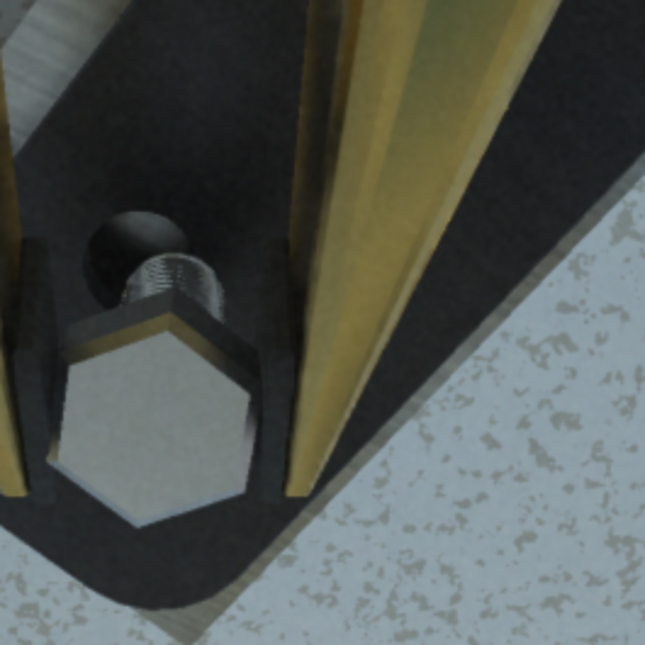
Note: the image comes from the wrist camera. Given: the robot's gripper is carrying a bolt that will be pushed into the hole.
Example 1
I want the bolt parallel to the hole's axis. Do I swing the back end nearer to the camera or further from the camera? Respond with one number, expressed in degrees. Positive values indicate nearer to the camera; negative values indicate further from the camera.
-1
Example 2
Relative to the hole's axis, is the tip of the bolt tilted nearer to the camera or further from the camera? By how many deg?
further, 1°
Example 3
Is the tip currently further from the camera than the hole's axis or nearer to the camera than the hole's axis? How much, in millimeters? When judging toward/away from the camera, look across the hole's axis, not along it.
further, 0.5 mm
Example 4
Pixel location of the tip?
(174, 300)
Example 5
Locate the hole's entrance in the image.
(139, 267)
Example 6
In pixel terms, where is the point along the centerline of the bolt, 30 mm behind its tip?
(154, 416)
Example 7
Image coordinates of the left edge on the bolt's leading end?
(126, 290)
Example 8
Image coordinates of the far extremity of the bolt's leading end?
(165, 346)
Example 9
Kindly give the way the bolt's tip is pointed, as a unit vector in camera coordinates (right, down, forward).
[0.05, -0.39, 0.92]
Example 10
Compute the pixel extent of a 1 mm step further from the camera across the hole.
9.5
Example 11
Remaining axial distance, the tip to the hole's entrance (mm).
6.5 mm
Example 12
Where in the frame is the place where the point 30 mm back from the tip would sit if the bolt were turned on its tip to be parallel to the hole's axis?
(155, 421)
